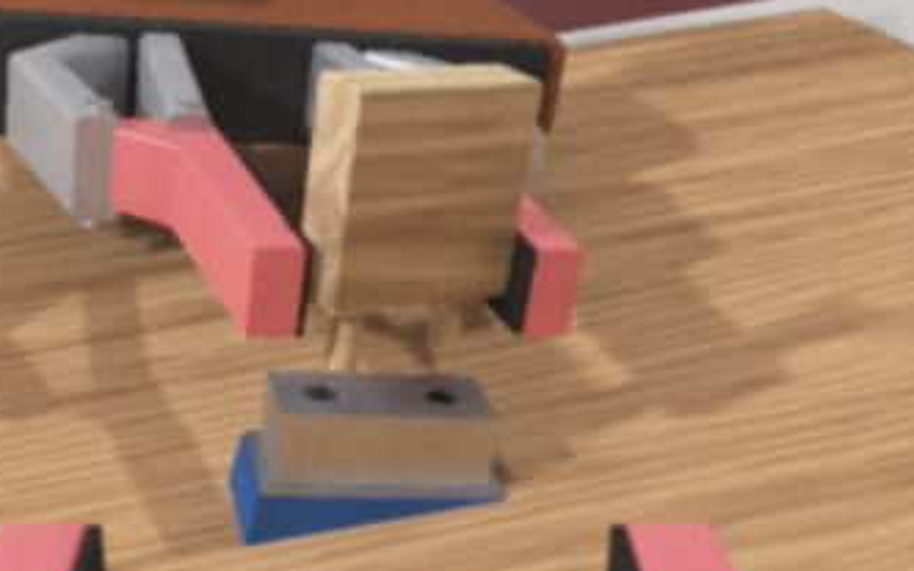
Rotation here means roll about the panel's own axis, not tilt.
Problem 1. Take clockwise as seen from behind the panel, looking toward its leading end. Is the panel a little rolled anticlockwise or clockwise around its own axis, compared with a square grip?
anticlockwise
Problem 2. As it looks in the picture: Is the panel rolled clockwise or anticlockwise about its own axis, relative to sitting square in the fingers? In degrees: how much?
anticlockwise, 16.5°
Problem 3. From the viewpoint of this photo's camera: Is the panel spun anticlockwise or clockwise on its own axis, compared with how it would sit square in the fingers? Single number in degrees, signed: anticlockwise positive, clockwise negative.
16.5
